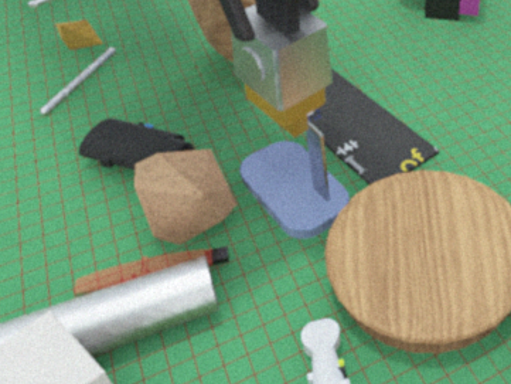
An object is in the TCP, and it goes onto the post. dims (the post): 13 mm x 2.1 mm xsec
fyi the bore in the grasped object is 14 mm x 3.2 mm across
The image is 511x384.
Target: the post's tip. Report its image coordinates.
(314, 127)
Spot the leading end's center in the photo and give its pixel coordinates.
(288, 123)
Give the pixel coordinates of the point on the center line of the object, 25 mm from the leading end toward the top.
(284, 81)
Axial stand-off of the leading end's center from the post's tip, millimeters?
1 mm
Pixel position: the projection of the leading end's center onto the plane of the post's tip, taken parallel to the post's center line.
(288, 124)
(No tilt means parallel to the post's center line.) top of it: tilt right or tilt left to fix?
left
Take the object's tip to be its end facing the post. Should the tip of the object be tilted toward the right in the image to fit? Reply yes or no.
yes
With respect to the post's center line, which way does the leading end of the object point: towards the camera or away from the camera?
Away
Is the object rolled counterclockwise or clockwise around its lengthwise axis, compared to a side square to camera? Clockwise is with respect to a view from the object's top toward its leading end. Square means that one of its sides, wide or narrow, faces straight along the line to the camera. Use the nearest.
Counterclockwise
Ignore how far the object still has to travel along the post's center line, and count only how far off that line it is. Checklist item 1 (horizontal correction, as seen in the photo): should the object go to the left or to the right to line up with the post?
Right
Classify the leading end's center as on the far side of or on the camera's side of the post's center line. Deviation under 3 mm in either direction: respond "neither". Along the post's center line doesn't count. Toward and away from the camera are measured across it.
Far side
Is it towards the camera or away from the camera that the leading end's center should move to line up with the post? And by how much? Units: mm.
5 mm towards
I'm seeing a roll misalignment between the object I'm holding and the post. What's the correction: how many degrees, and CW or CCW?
6° CW
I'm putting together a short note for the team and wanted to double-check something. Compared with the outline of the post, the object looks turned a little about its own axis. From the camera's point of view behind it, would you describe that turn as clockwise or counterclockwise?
Counterclockwise
